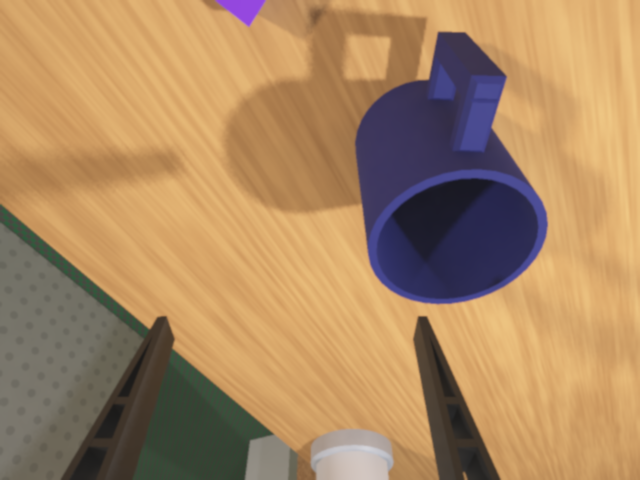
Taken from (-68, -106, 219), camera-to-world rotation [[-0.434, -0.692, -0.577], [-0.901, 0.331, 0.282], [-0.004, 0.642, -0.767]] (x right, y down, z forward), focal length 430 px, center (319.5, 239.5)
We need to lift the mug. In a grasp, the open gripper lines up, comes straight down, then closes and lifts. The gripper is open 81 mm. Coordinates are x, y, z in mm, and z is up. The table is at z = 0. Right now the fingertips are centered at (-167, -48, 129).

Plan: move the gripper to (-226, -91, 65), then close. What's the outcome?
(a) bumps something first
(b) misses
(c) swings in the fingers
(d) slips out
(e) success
d

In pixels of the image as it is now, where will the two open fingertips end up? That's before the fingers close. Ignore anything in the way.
(349, 270) and (512, 269)

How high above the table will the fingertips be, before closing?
65 mm

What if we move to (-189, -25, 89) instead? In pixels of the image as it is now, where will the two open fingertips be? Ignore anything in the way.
(185, 298) and (365, 297)

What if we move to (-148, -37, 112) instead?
(124, 265) and (359, 265)

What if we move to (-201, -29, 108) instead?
(199, 348) and (389, 348)

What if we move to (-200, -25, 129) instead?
(176, 393) and (383, 393)

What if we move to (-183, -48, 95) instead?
(217, 284) and (413, 283)

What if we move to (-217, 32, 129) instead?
(99, 440) and (278, 440)

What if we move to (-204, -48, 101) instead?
(243, 325) and (431, 325)
